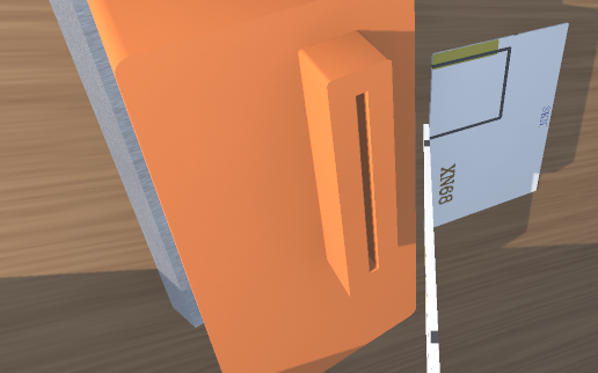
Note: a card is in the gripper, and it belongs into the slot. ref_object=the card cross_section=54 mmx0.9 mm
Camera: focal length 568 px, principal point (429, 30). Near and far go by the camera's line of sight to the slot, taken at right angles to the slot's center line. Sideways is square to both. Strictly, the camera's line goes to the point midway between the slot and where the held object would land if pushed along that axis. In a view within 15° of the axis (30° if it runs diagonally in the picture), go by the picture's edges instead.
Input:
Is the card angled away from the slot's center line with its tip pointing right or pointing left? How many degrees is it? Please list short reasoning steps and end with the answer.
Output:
Tip at (426, 226)
20 mm back along its center line: (430, 327)
If it were straight, that would be at (493, 307)
The difference has a component of 62.3 px left
At about 6.19 px/mm, that's 62.3 / 6.19 = 10.1 mm
Its tail end leans asin(10.1 / 20) = 30° that way, so its tip points right
So: 30° right
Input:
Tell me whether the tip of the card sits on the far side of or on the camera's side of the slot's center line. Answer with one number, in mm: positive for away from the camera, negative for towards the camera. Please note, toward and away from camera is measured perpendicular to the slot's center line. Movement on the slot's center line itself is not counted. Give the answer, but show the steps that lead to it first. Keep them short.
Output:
Tip at (426, 226), slot at (368, 193)
Gap along the axis ≈ 17.9 mm
Pushed straight in, it lands at (380, 170)
Its miss has a component of 10.1 px towards the camera
Scale that way ≈ 2.79 px/mm
Offset = 10.1 / 2.79 = 3.6 mm
So: -3.6
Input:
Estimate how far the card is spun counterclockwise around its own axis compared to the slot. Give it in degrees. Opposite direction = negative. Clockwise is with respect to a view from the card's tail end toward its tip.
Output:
1
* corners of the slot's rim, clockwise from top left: (357, 98), (366, 94), (377, 267), (370, 271)
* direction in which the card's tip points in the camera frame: [-0.03, -0.55, 0.84]
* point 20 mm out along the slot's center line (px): (419, 259)
